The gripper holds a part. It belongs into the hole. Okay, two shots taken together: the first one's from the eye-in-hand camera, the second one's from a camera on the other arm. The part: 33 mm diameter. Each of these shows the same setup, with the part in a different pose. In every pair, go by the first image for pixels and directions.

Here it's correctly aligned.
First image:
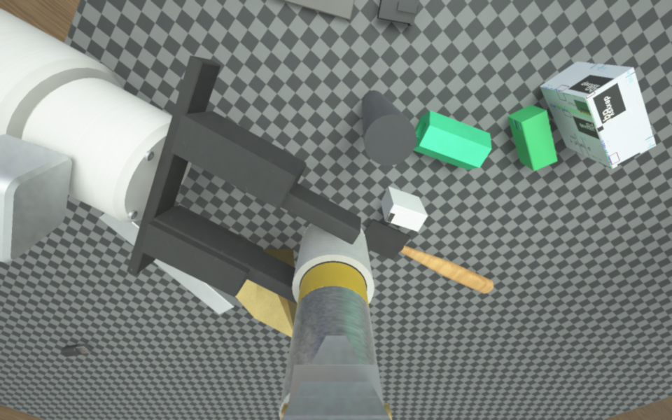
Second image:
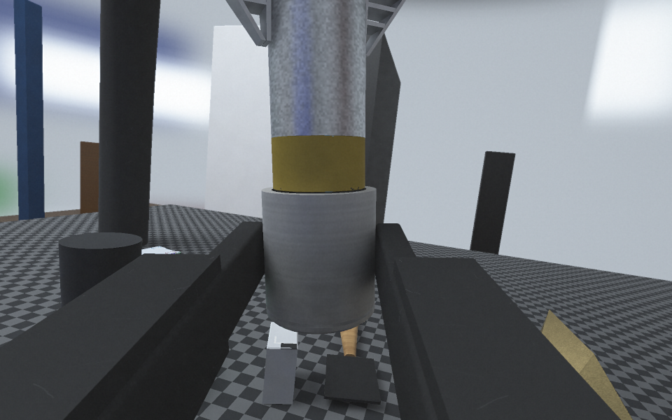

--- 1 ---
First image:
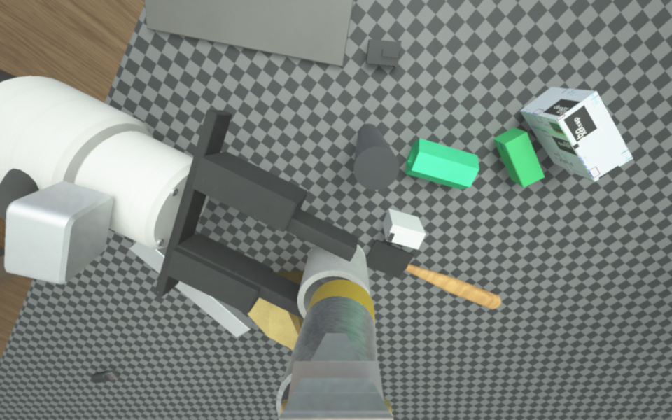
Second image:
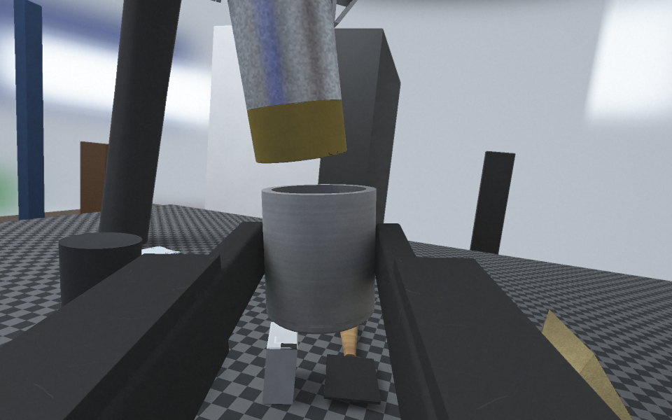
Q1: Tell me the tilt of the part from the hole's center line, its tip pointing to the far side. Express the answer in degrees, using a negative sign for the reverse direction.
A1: +8

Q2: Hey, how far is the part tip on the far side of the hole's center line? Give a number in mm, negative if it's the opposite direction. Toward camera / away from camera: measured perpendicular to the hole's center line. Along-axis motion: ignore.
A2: -5.0

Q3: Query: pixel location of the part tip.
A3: (341, 309)

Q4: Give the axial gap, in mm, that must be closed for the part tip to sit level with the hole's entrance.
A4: 11.6 mm
